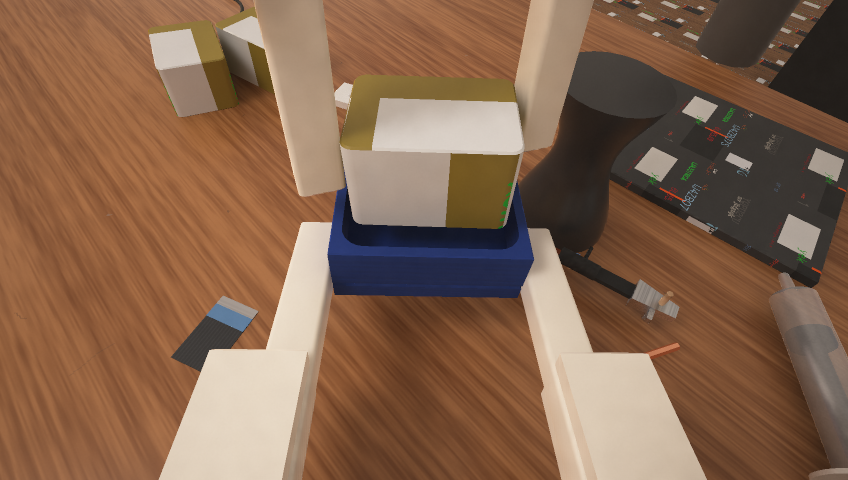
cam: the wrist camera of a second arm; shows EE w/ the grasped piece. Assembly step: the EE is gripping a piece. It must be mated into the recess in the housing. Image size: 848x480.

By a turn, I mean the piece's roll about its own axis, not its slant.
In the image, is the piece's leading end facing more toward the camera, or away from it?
Away

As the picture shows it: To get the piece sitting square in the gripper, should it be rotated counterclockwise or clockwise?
Counterclockwise
